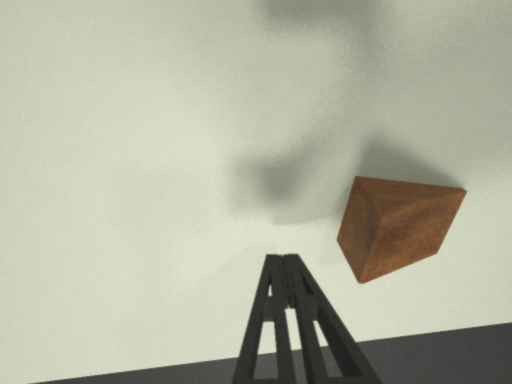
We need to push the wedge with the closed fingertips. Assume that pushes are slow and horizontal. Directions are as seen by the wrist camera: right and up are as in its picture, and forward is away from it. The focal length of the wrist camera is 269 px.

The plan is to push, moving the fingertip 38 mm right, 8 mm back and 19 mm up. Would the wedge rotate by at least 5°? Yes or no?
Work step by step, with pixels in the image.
The push goes from [282, 258] to [389, 212].
In the image, it goes mostly right.
The center of mass is at [393, 225]. Projected to the push's height, it's at [410, 243].
The push's line passes above the center of mass.
Pushing right, above the center of mass, turns it clockwise.
Answer: Yes

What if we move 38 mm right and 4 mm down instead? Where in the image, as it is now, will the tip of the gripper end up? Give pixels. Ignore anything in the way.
[379, 268]

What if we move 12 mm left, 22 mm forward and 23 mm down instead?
[251, 294]
